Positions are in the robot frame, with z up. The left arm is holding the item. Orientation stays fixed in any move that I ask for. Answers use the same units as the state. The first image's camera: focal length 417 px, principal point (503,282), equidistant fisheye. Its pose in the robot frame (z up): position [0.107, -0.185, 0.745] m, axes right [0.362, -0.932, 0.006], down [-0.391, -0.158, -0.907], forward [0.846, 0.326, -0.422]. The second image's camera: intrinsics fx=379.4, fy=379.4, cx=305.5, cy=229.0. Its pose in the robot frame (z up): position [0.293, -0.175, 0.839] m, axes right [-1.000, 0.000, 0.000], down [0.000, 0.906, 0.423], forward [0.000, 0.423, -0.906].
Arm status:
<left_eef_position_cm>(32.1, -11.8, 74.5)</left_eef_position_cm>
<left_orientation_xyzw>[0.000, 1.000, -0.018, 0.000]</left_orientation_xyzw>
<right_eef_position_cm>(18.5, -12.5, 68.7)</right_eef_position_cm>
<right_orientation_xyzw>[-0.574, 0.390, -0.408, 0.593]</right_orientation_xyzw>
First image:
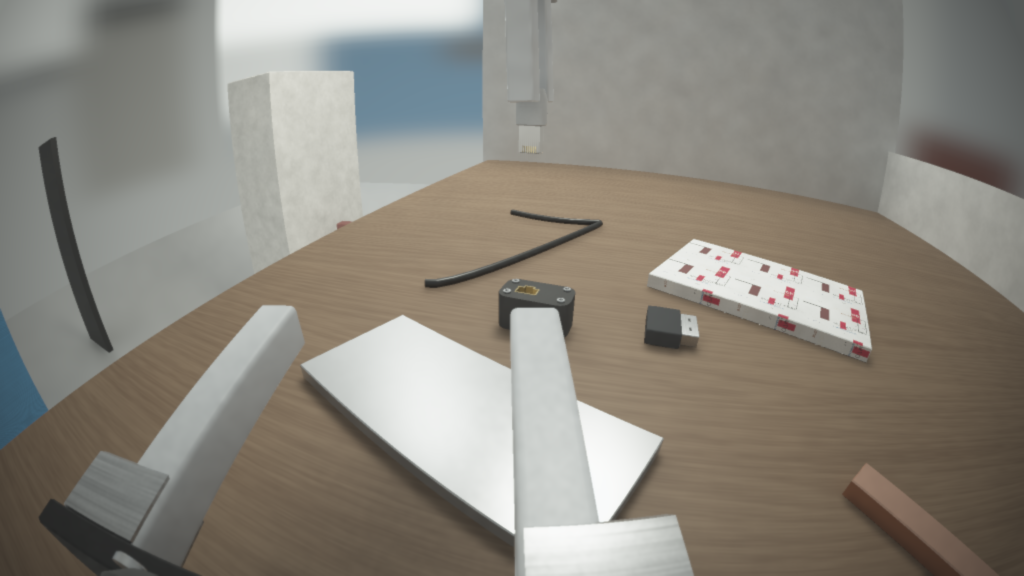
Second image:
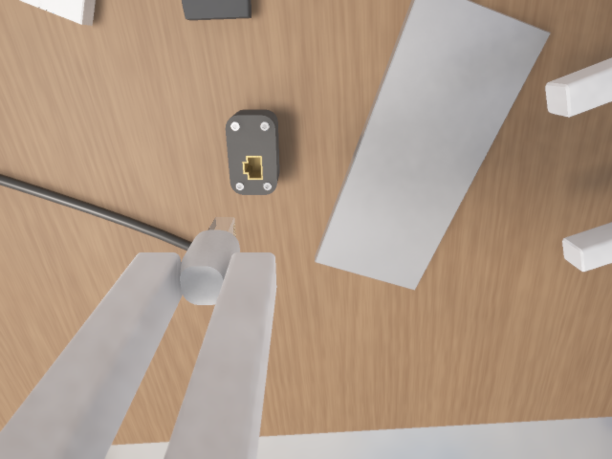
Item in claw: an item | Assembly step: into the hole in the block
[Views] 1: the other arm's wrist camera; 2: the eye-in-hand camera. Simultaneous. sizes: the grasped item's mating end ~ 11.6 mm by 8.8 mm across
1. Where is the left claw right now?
(32.1, -11.8, 74.5)
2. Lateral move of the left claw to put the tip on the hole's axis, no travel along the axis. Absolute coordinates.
(32.1, -11.8, 74.5)
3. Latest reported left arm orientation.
[0.000, 1.000, -0.018, 0.000]
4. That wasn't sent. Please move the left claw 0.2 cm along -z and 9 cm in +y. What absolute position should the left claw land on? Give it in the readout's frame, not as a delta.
(32.1, -2.8, 74.3)
